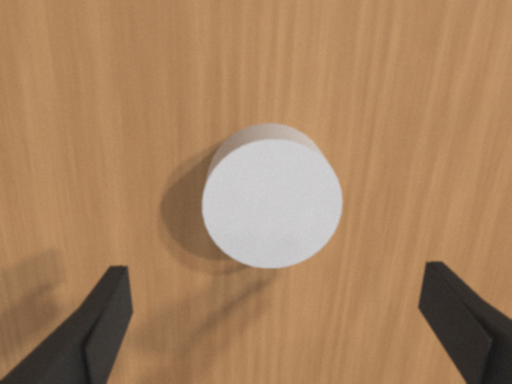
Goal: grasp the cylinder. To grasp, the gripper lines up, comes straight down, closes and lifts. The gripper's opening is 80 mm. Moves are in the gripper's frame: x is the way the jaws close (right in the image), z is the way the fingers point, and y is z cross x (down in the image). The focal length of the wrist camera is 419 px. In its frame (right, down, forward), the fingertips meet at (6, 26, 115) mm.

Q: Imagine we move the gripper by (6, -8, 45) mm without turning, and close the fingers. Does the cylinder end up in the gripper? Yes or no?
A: Yes

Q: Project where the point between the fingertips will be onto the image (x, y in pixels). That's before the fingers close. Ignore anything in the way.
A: (283, 198)

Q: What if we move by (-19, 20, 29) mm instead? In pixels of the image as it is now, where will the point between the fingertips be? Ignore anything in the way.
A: (216, 289)

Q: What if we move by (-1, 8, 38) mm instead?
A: (266, 246)

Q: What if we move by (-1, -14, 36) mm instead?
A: (266, 191)
